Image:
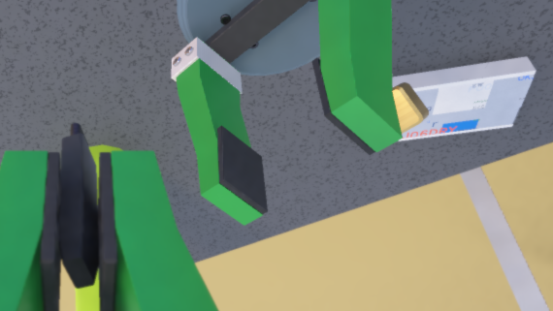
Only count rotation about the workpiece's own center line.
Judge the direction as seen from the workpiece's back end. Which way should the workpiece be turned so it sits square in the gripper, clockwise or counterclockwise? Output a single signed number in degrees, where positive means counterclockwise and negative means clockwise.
-19
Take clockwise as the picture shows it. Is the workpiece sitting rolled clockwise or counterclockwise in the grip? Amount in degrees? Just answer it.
19° counterclockwise
